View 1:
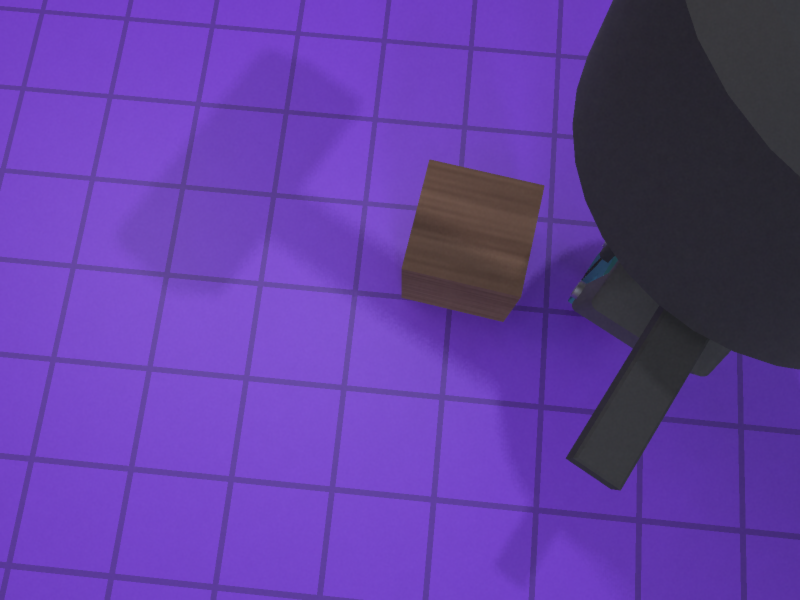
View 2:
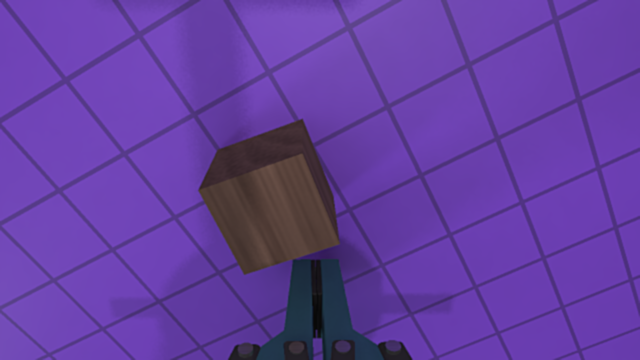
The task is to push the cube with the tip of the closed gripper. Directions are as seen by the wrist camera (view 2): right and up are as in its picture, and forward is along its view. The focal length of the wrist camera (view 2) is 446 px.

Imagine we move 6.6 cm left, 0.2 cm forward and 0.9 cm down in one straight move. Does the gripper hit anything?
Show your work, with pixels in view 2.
Path of the gripper's tip: (315, 280) to (156, 300)
Height above the table: 0.7 cm to 0.7 cm
Nothing is in the way.
Answer: No.
